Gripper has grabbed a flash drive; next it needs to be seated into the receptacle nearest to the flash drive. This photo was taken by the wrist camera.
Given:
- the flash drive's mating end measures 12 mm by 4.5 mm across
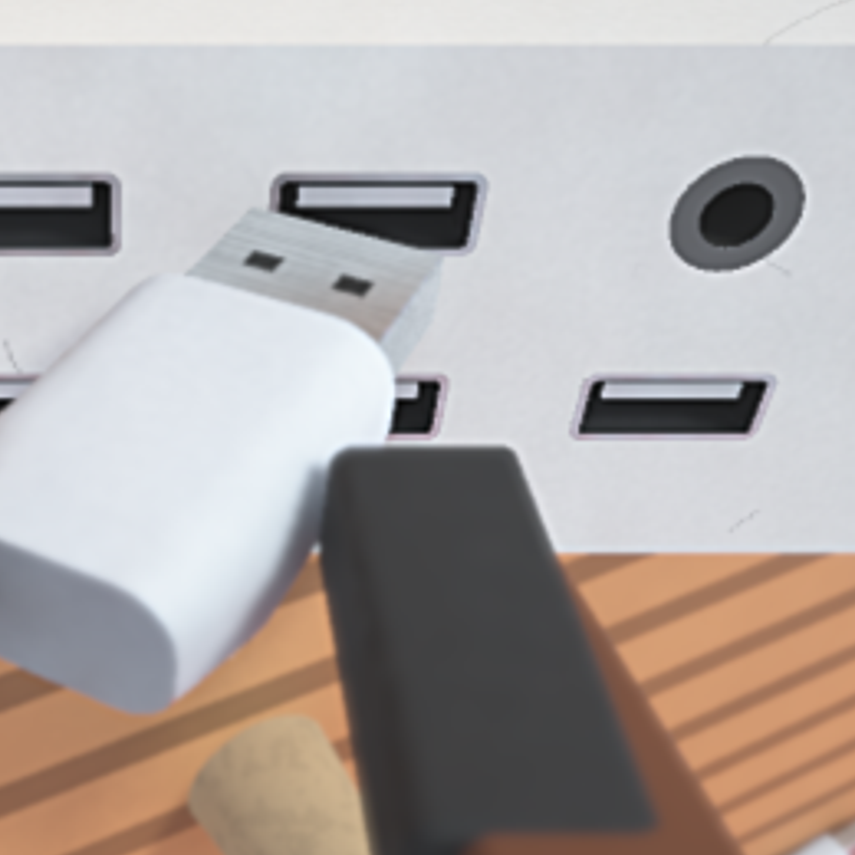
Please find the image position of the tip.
[342, 262]

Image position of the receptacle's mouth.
[375, 215]

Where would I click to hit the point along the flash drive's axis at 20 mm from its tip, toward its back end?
[187, 446]

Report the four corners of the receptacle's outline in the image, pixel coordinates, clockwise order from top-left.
[280, 180], [479, 180], [466, 248], [274, 248]

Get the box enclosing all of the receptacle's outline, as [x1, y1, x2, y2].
[274, 180, 479, 248]

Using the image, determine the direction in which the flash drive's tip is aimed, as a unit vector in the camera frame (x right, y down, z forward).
[0.49, -0.55, 0.68]

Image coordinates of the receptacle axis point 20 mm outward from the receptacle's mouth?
[433, 408]

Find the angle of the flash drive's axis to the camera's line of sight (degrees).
34.5

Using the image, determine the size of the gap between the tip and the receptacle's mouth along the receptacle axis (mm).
6.3

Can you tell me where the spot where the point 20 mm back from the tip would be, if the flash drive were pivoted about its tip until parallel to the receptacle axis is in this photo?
[396, 484]

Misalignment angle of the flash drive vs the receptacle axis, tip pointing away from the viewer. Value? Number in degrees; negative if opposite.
11.2

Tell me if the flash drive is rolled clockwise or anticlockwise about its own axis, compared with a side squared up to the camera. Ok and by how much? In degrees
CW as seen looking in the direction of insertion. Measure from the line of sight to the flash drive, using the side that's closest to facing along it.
28.6° anticlockwise

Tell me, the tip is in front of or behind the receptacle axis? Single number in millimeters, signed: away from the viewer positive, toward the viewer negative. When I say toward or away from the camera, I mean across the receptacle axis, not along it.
-1.3

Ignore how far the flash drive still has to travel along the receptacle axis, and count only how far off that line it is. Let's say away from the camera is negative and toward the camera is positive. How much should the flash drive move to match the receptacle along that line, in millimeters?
-1.3 mm

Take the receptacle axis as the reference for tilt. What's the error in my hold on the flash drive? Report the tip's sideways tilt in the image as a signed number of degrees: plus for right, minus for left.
27.0°

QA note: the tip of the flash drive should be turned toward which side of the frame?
Left
